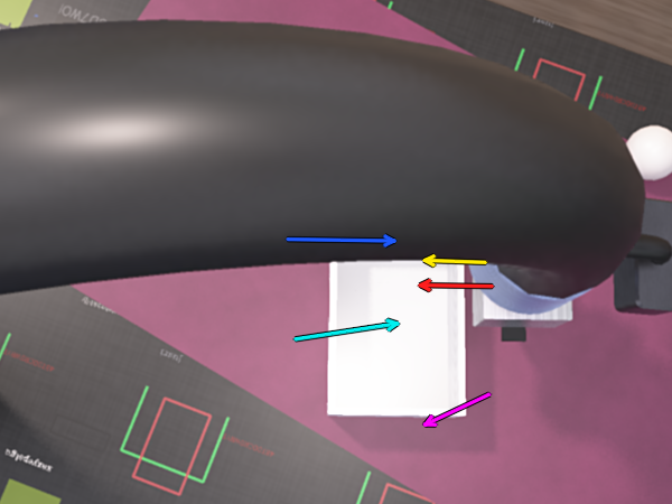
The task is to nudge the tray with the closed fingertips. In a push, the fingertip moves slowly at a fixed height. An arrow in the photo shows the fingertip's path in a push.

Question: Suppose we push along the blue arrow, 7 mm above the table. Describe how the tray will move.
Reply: It slides, and turns clockwise by about 30° (seen from above).

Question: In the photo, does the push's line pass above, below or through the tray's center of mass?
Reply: Above it

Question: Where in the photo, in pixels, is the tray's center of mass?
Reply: (392, 322)

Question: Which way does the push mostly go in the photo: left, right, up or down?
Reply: right
